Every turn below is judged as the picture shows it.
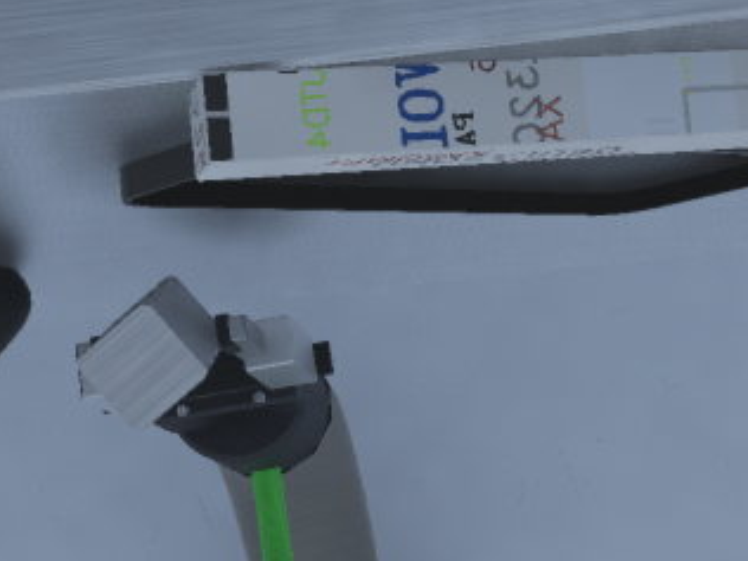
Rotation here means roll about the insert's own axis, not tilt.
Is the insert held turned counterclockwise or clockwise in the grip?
Counterclockwise

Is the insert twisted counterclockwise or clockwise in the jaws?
Counterclockwise
